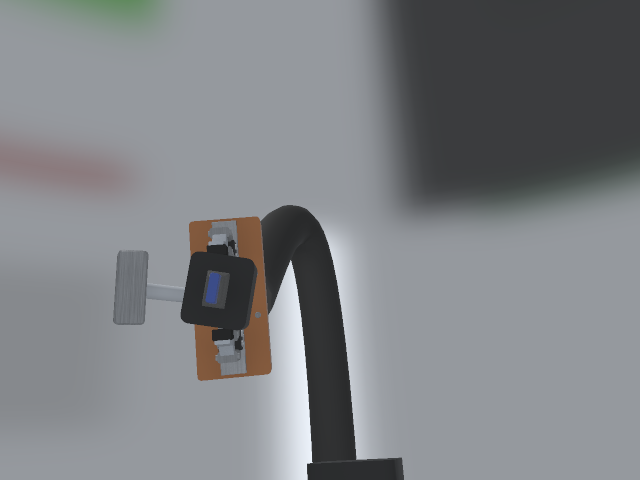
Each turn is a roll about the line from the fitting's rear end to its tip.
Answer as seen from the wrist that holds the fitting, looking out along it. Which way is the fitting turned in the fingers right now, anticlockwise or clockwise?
anticlockwise
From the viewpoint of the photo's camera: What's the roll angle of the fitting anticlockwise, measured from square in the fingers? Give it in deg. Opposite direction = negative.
-13
